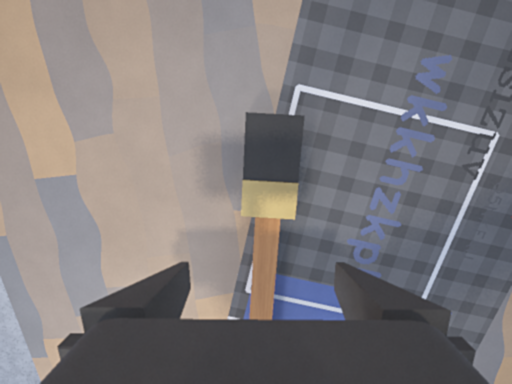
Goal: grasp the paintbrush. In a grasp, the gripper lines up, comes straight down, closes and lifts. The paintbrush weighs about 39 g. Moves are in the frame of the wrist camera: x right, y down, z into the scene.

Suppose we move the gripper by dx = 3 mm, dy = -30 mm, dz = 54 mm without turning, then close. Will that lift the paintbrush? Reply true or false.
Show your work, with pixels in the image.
Open fingertips: [214, 209] and [313, 208]
Their height above the table: 5 mm
Way in: clear.
The fingers overlap it by 8 mm from their tips.
Width at the pads: 38 mm
Once gripped, the pads press on it head-on.
Weight: about 39 g
Center of mass: [267, 221], 9 mm horizontally from the middle of where it's gripped
The pads can hold that.
Answer: true

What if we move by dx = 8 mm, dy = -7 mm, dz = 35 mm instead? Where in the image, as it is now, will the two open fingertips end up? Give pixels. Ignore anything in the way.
[216, 246] and [328, 246]

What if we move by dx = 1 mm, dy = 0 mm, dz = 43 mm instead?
[209, 253] and [315, 253]
